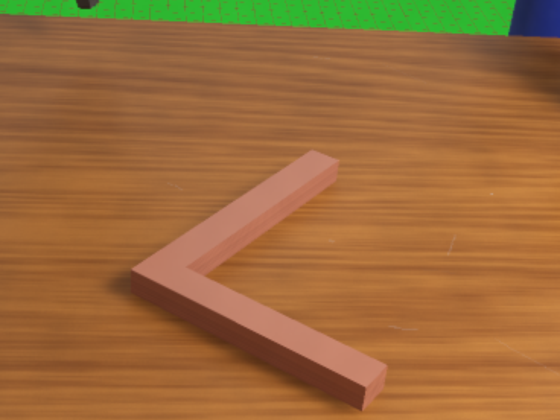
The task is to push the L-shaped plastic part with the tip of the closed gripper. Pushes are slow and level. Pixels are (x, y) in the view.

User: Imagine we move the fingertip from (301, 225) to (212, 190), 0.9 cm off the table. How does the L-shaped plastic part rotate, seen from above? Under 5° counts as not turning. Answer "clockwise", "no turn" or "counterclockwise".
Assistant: counterclockwise
